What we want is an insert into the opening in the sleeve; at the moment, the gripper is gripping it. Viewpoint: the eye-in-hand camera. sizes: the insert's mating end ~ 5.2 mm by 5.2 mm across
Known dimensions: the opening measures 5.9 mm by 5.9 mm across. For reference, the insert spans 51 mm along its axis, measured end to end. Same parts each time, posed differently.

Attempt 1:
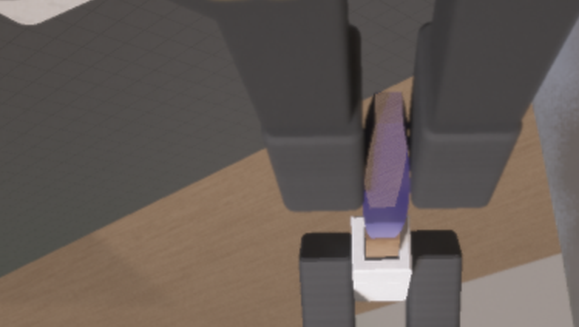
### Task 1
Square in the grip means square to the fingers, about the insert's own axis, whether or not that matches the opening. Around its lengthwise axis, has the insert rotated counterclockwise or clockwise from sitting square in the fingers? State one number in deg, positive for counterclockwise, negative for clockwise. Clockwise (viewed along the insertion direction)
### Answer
0
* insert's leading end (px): (381, 241)
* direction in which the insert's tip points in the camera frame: [-0.02, 0.21, 0.98]

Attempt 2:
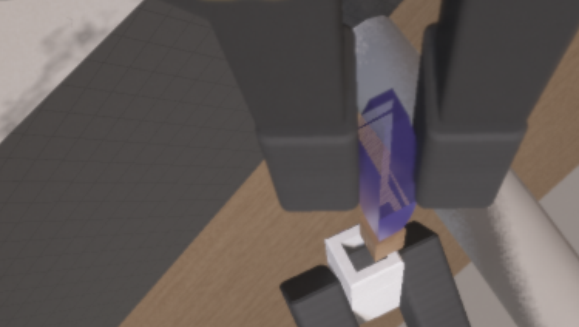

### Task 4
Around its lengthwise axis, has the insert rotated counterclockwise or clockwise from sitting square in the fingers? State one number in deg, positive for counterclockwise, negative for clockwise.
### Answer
27
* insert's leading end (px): (381, 241)
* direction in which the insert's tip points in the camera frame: [-0.02, 0.21, 0.98]

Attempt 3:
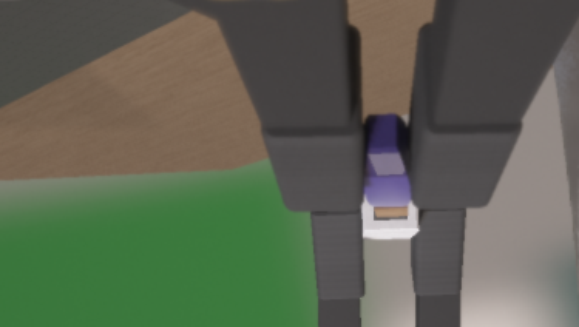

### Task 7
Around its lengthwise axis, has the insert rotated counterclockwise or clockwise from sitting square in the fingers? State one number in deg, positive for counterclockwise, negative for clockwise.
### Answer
0
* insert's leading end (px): (391, 201)
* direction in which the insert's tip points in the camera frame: [0.03, 0.02, 1.00]

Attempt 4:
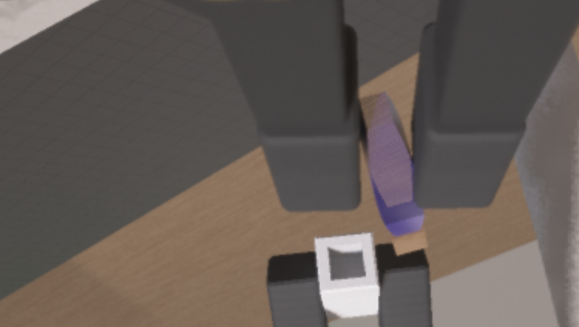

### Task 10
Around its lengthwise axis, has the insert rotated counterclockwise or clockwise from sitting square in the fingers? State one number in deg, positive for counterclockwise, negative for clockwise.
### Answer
13
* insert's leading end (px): (408, 236)
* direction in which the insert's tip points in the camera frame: [0.10, 0.19, 0.98]

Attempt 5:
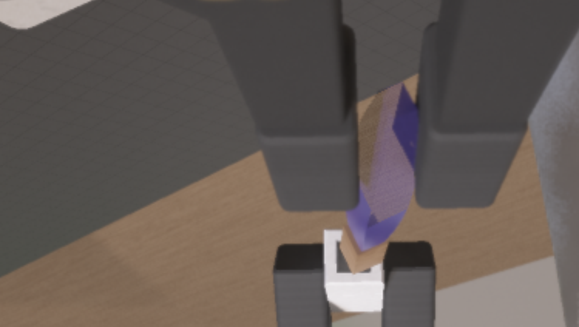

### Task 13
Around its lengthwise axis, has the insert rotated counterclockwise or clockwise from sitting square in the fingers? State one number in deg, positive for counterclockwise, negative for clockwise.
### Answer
24
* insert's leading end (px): (360, 255)
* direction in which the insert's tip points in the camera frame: [-0.10, 0.27, 0.96]

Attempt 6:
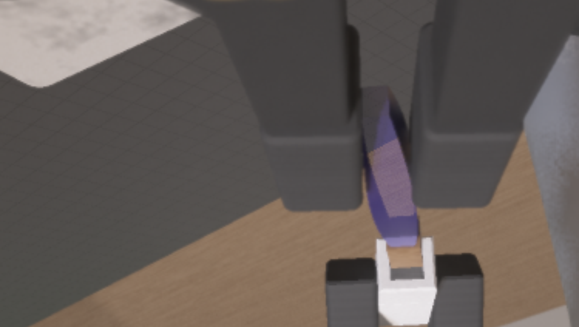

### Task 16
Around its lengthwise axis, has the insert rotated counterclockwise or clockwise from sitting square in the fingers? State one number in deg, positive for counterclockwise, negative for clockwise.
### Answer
0
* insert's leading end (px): (406, 252)
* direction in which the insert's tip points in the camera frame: [0.09, 0.26, 0.96]

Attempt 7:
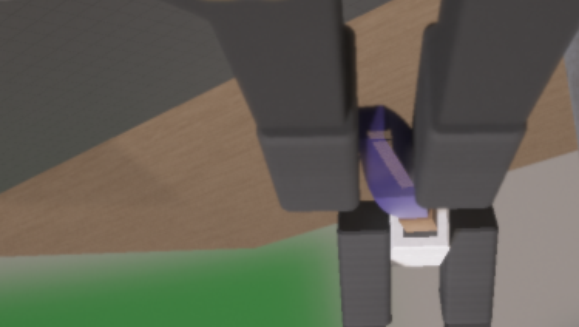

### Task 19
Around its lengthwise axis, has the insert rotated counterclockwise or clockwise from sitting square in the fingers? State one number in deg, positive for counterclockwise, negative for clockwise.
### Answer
0
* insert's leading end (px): (421, 216)
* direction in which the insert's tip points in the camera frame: [0.15, 0.09, 0.98]

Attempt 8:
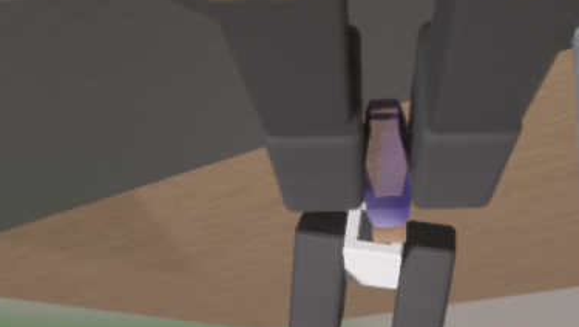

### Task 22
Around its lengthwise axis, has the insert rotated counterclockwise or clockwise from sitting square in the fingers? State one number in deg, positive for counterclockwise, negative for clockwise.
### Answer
0
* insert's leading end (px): (389, 227)
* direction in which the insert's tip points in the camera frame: [0.02, 0.15, 0.99]
